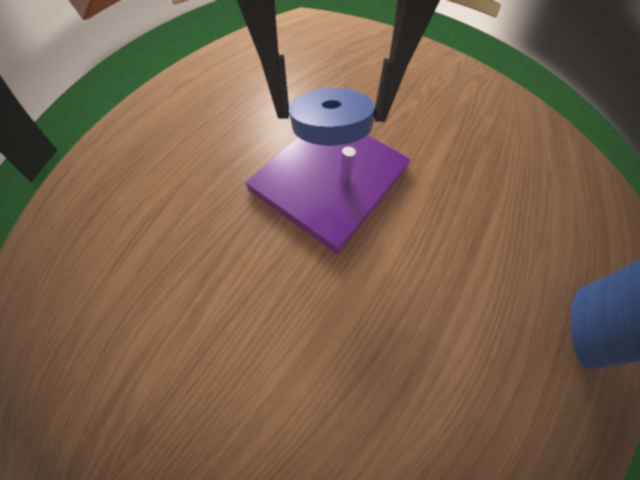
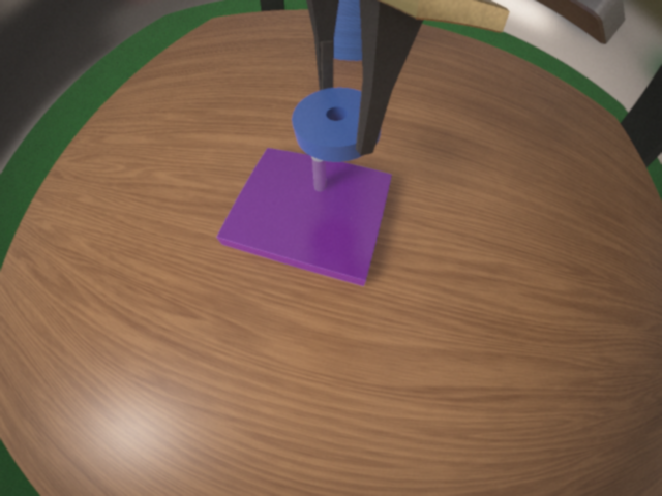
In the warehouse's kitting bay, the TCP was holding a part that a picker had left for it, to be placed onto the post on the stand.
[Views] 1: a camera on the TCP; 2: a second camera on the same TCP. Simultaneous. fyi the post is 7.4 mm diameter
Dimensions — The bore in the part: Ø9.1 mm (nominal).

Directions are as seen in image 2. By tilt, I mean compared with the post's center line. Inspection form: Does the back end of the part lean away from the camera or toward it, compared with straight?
The back end leans 7° toward the camera.

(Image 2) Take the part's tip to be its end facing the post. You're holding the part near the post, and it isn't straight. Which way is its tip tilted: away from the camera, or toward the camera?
away

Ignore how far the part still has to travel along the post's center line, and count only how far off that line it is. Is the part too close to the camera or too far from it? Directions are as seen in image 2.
Too close

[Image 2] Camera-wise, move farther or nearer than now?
Farther

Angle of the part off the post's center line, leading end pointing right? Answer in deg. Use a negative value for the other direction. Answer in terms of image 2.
5

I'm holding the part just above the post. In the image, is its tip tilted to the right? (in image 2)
Yes
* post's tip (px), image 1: [349, 151]
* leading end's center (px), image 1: [332, 122]
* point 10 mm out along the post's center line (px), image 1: [350, 138]
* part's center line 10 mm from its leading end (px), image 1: [331, 104]
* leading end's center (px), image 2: [338, 129]
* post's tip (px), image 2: [318, 156]
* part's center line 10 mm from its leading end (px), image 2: [336, 113]
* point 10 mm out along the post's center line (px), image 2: [318, 143]
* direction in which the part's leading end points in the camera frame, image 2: [0.08, 0.30, 0.95]
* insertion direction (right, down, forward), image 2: [0.00, 0.41, 0.91]
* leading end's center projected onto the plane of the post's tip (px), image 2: [336, 167]
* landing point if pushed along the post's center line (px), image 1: [330, 158]
